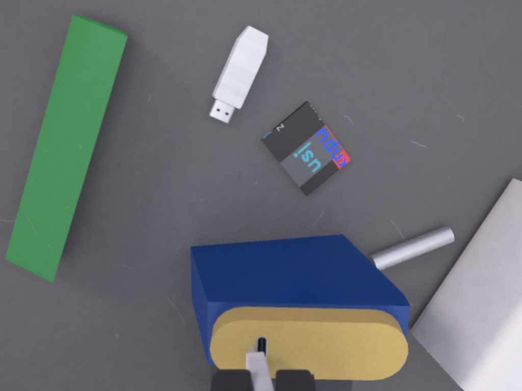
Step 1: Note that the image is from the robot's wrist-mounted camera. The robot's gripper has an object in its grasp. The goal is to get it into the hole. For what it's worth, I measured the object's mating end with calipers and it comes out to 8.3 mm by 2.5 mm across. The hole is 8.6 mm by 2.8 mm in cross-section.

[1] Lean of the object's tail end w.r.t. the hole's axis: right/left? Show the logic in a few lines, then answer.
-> Leading end at x=252, y=355
10 mm back along its center line: x=256, y=372
If it were straight, that would be at x=251, y=375
The difference has a component of 4.6 px right
At about 3.24 px/mm, that's 4.6 / 3.24 = 1.4 mm
Its tail end leans asin(1.4 / 10) = 8° that way, so its leading end points left
So: Right
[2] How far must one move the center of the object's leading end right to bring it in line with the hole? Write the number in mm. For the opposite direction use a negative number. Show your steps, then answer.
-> Leading end at x=252, y=355, hole at x=261, y=348
Gap along the axis ≈ 0.6 mm
Pushed straight in, it lands at x=252, y=354
Its miss has a component of 9.3 px left
Scale that way ≈ 3.06 px/mm
Offset = 9.3 / 3.06 = 3.0 mm
So: 3.0
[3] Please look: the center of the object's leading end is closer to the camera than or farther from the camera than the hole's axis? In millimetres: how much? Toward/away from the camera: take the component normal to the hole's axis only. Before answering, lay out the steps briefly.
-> Leading end at x=252, y=355, hole at x=261, y=348
Gap along the axis ≈ 0.6 mm
Pushed straight in, it lands at x=252, y=354
Its miss has a component of 6.6 px farther from the camera
Scale that way ≈ 2.61 px/mm
Offset = 6.6 / 2.61 = 2.5 mm
So: 2.5 mm farther
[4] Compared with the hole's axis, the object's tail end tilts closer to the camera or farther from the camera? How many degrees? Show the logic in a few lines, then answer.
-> If it were straight, the object would be seen about 35° from end-on
It's seen about 31° from end-on
Its tail end leans 35 - 31 = 4° closer to the camera, so its leading end points farther from the camera
So: 4 deg closer
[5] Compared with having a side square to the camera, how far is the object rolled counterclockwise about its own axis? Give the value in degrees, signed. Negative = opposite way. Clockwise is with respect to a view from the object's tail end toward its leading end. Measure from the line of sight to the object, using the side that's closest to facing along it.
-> -11
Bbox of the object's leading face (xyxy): [248, 344, 256, 367]
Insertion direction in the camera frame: [0.01, -0.32, 0.95]
